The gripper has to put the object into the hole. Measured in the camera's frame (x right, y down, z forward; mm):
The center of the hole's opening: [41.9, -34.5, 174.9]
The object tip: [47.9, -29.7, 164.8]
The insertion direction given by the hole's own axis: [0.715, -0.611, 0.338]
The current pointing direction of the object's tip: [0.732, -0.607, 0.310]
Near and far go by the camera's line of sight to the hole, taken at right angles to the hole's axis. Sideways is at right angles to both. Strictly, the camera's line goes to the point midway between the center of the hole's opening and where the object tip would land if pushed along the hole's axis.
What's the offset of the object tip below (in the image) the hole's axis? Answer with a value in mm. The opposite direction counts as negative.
+7.8
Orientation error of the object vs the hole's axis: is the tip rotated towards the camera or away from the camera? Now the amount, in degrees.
1.7° towards
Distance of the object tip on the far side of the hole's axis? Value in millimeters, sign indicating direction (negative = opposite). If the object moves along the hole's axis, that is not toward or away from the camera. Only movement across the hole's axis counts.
-9.7
